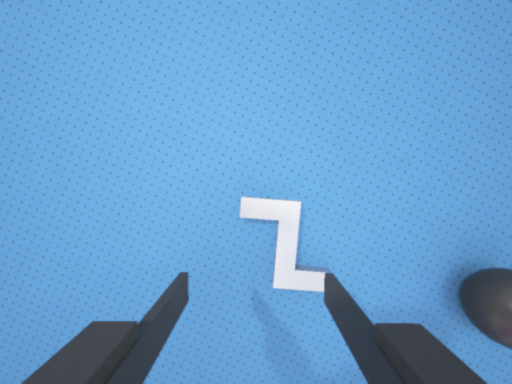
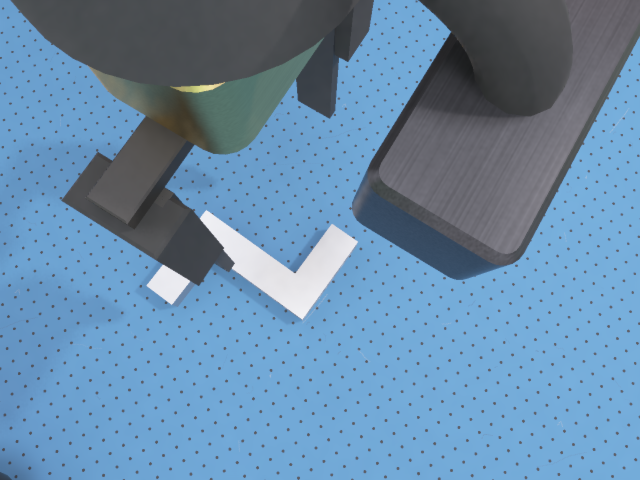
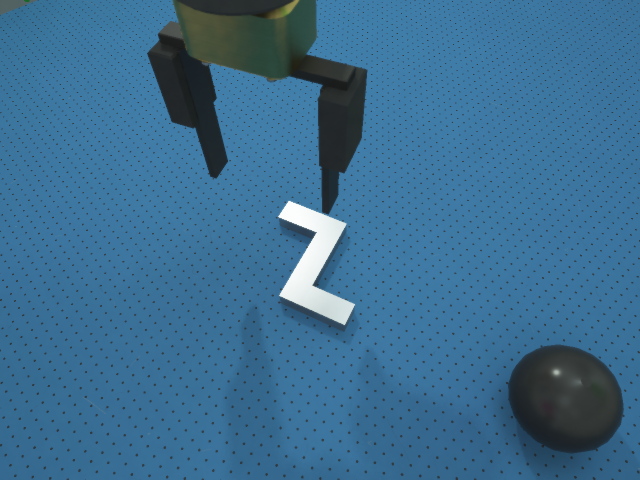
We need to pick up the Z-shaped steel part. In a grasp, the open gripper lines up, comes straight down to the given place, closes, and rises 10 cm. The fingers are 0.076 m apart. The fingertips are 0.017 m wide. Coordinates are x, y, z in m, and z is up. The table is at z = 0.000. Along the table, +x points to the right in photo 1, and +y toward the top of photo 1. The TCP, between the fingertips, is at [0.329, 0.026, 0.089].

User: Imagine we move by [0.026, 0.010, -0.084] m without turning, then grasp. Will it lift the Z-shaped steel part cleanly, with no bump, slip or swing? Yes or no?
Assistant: Yes

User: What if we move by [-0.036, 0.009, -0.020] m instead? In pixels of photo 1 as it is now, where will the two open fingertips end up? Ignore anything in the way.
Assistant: [142, 258] and [259, 258]

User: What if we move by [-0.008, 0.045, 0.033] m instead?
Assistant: [139, 217] and [331, 218]

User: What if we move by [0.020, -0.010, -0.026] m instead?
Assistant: [230, 281] and [341, 282]

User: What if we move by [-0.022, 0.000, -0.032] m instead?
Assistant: [171, 264] and [278, 264]

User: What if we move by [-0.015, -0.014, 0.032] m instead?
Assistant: [129, 356] and [310, 357]

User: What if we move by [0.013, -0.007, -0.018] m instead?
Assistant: [217, 282] and [334, 283]

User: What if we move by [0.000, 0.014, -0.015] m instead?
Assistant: [195, 253] and [317, 254]

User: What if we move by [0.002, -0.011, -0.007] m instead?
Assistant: [195, 297] and [322, 298]
